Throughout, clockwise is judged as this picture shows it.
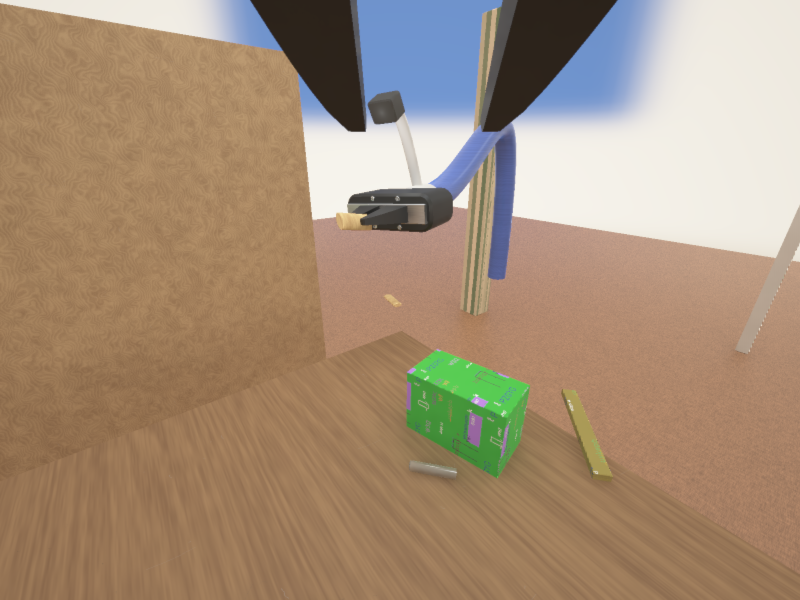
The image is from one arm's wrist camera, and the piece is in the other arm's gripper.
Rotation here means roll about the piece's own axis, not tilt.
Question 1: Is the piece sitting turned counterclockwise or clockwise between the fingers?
Counterclockwise
